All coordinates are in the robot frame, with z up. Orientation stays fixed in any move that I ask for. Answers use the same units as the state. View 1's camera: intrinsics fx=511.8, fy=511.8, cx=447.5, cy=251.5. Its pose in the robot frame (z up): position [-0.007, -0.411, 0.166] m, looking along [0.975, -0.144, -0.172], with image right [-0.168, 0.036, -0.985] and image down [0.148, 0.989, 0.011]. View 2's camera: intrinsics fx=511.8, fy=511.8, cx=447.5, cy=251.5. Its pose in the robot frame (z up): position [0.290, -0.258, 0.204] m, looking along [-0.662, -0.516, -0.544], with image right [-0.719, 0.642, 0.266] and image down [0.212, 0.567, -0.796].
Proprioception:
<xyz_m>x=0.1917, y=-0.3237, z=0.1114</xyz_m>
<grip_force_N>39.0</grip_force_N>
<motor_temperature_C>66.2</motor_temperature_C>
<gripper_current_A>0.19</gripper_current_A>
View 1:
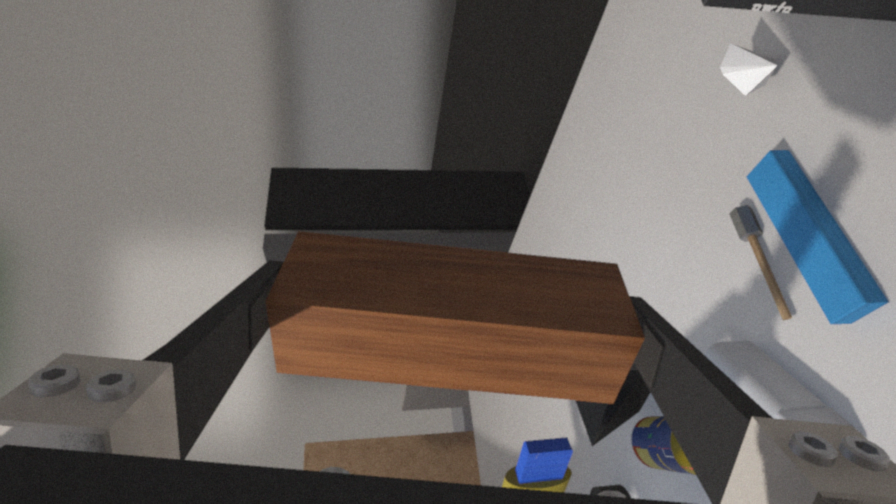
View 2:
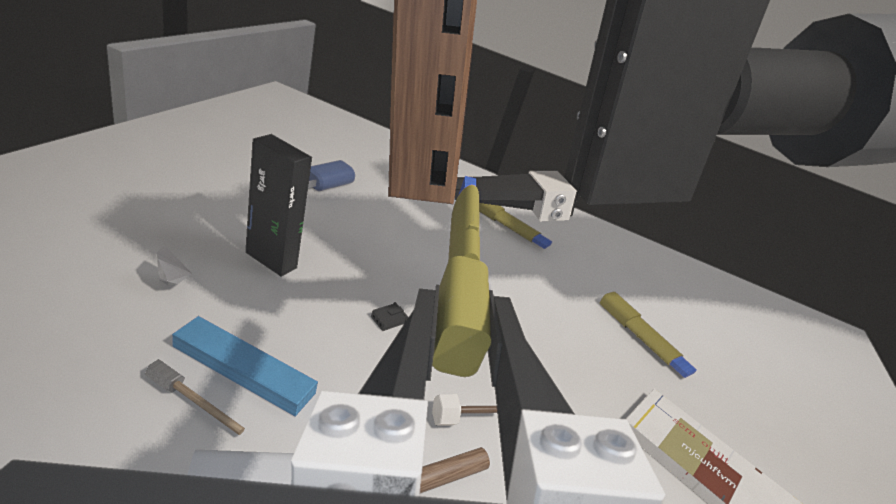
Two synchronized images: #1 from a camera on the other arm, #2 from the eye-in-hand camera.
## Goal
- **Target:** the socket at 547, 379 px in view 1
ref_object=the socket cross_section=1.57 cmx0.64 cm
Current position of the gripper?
x=0.1917, y=-0.3237, z=0.1114

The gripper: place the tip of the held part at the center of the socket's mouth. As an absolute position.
x=0.1900, y=-0.3426, z=0.1112

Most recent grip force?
39.0 N
